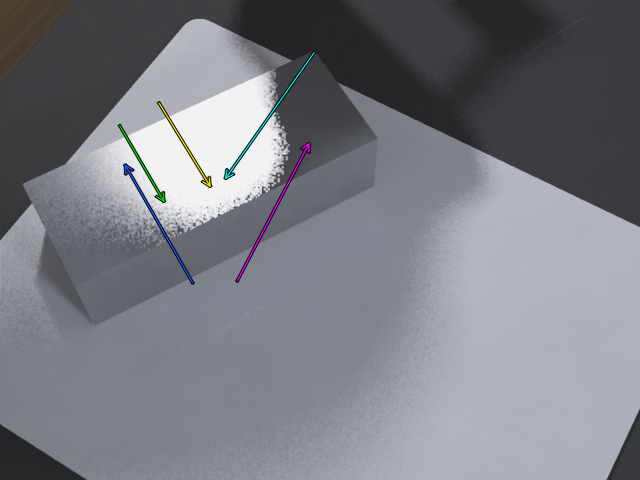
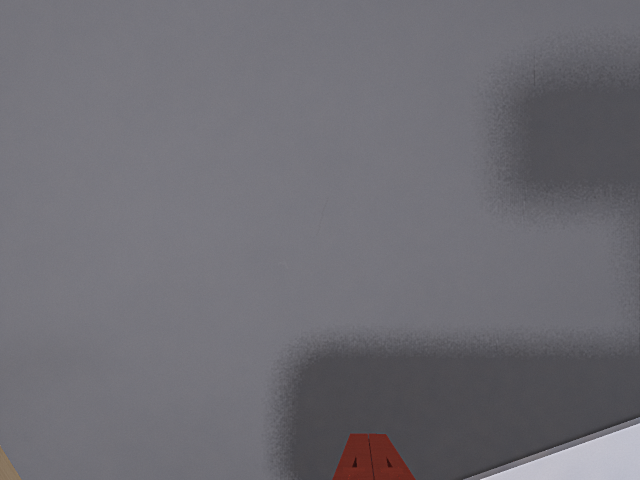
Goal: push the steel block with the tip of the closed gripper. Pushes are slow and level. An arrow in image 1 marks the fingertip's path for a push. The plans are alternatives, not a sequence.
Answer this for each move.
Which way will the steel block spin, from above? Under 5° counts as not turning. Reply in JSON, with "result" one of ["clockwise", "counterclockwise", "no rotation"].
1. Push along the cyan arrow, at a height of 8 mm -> {"result": "clockwise"}
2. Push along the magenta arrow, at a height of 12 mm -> {"result": "counterclockwise"}
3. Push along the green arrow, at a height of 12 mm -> {"result": "counterclockwise"}
